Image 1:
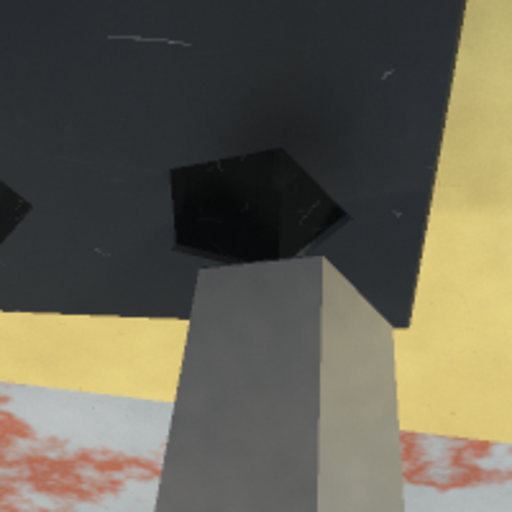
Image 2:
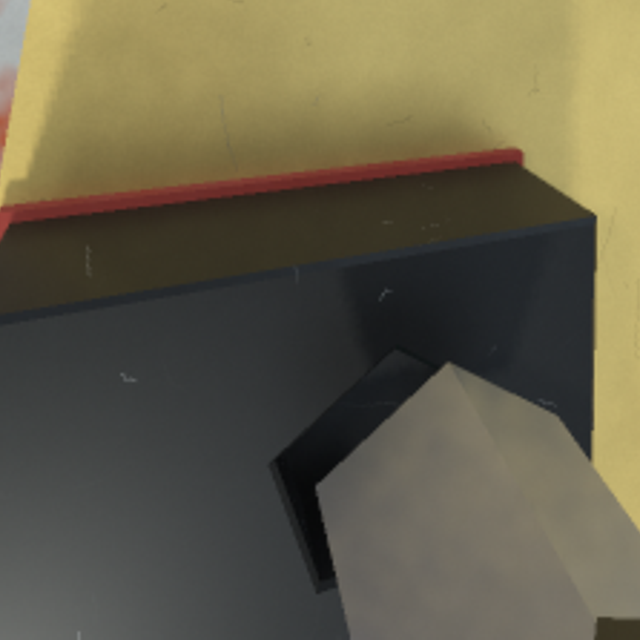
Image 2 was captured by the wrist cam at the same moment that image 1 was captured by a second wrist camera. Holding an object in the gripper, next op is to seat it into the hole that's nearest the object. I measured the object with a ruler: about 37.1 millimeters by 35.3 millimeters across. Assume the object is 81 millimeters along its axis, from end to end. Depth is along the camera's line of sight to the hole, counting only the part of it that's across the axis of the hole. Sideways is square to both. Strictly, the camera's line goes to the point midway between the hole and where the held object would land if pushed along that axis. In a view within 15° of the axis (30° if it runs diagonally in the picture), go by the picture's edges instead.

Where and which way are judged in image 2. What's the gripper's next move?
Swing the object's rear end 3° closer to the camera, pivoting on its leading end. Shift the object 5.4 mm left and 6.2 mm farther from the camera. Then push it straight in.

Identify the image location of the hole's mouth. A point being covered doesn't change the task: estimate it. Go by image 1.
[249, 214]

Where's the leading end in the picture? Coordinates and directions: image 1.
[286, 309]

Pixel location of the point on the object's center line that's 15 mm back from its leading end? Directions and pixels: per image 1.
[280, 397]

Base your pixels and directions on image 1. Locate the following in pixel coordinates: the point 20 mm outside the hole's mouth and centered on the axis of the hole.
[243, 310]

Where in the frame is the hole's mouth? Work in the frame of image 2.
[394, 467]

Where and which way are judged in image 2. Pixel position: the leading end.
[441, 481]

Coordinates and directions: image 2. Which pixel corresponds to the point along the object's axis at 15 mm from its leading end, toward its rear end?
[474, 555]

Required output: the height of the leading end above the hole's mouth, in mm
18.0

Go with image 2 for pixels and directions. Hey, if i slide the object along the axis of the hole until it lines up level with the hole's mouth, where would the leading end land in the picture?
[410, 418]

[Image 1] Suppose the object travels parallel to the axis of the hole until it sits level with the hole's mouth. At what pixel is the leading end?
[286, 224]

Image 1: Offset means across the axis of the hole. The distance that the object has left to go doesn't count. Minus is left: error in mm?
7.8 mm
